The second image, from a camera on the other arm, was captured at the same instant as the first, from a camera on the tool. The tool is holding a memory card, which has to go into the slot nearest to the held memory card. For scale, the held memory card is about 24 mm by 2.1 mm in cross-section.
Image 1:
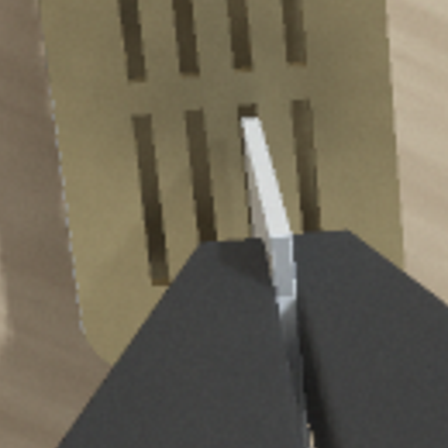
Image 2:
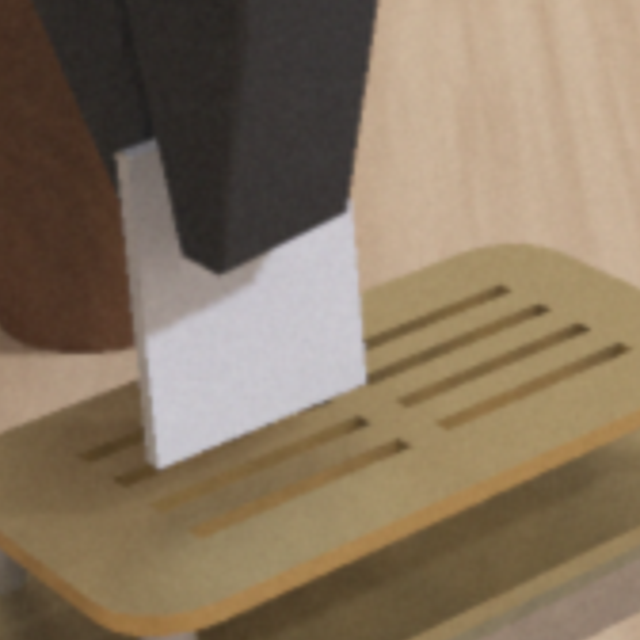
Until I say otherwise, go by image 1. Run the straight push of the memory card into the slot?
Yes. It's lined up and straight, so push it straight in.

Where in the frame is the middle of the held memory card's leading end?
(258, 206)

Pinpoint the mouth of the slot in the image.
(255, 192)

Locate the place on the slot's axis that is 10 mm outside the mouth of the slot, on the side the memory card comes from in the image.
(263, 226)

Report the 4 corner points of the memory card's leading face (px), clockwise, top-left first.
(241, 118), (258, 117), (275, 291), (259, 292)

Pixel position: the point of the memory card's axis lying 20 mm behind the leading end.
(277, 285)

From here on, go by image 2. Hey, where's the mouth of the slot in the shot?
(263, 462)

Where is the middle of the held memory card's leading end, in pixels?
(259, 422)

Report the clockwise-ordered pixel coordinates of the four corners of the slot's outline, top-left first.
(148, 504), (358, 415), (372, 423), (162, 513)

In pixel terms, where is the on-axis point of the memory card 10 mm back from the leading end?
(251, 329)

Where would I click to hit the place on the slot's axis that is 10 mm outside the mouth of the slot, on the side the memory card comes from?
(254, 370)

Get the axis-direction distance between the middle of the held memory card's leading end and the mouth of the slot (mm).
4.3

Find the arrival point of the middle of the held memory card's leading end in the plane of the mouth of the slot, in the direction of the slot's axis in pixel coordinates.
(263, 462)

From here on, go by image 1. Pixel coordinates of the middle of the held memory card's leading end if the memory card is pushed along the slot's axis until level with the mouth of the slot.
(255, 192)

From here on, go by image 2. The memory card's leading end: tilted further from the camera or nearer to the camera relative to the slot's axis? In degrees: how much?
0°
